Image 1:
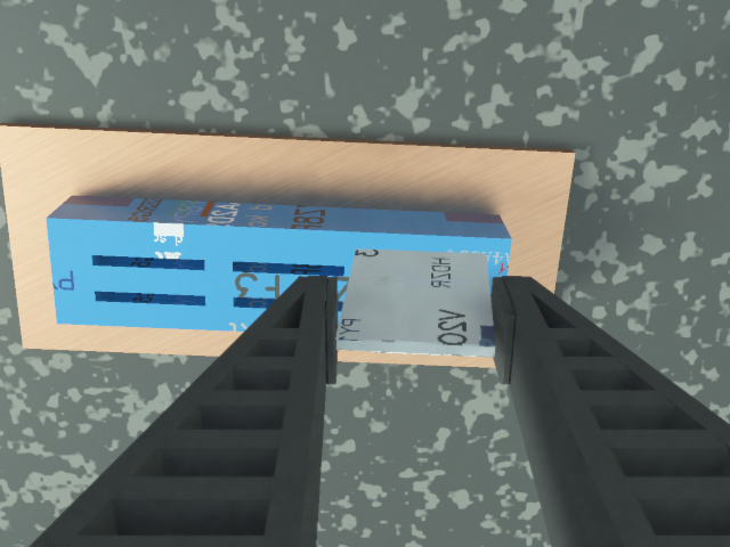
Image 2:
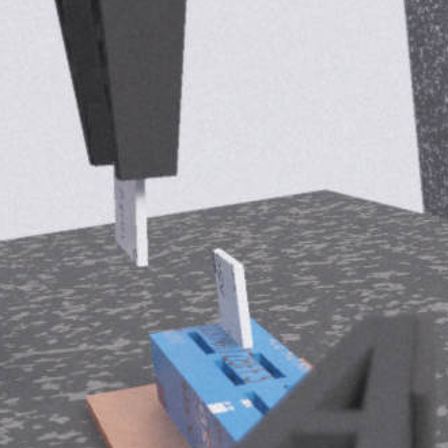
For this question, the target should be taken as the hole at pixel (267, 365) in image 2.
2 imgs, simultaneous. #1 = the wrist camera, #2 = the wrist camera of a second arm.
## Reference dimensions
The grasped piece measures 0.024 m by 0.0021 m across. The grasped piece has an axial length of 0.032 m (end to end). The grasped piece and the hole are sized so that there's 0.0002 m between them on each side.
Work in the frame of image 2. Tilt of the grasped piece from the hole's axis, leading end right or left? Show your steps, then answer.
Leading end at (131, 253)
10 mm back along its center line: (129, 209)
If it were straight, that would be at (125, 209)
The difference has a component of 4.8 px right
At about 4.61 px/mm, that's 4.8 / 4.61 = 1.0 mm
Its tail end leans asin(1.0 / 10) = 6° that way, so its leading end points left
Answer: left

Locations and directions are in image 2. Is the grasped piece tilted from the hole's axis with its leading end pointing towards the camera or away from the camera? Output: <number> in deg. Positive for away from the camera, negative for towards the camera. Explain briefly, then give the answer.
If it were straight, the grasped piece would be seen about 80° from end-on
It's seen about 76° from end-on
Its tail end leans 80 - 76 = 4° towards the camera, so its leading end points away from the camera
Answer: 4

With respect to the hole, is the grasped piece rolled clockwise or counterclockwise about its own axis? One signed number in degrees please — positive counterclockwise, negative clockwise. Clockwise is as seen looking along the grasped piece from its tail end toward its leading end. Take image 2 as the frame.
3

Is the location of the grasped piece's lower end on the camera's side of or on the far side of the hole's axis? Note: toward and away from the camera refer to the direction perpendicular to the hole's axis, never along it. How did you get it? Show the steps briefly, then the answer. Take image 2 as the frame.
Image 2: leading end at (131, 253), hole at (267, 365)
Image 1: leading end at (420, 255), hole at (287, 304)
Let g be the gap along the axis, d the offset away from image 2's camera, and s the offset to the right in image 2
s ≈ -26.1 mm
In image 2 it looks 28.6 mm out along the axis: 0.97 g + 0.25 d + 0.01 s = 28.6
In image 1 it looks 22.3 mm across the axis (right is positive): 1.0 d - 0.01 s = 22.3
Solving: g = 24.1 mm, d = 22.0 mm
Answer: far side

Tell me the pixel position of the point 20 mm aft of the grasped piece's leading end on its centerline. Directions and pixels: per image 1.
(417, 308)

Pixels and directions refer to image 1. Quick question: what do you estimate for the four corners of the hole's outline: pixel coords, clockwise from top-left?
(232, 297), (342, 301), (342, 311), (233, 307)

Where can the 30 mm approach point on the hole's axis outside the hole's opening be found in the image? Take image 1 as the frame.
(275, 370)

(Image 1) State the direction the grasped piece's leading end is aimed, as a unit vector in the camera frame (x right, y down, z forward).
[0.09, -0.46, 0.89]

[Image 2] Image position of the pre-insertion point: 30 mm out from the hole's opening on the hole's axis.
(251, 229)

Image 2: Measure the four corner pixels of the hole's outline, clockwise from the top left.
(249, 354), (259, 352), (286, 376), (275, 379)

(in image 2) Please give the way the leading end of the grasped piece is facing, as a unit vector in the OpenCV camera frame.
[-0.04, 0.96, 0.28]

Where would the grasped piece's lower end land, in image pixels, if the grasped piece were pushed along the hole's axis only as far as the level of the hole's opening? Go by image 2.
(145, 356)

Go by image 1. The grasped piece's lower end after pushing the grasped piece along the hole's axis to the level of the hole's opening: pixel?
(412, 215)

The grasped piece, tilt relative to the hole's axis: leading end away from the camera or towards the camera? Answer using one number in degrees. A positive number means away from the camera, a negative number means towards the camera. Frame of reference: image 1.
-5

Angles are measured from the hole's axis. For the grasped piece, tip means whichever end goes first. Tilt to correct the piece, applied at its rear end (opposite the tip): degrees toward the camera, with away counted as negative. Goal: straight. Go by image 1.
5°

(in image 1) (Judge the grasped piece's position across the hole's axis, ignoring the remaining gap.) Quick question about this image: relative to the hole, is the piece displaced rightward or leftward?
It's displaced rightward.
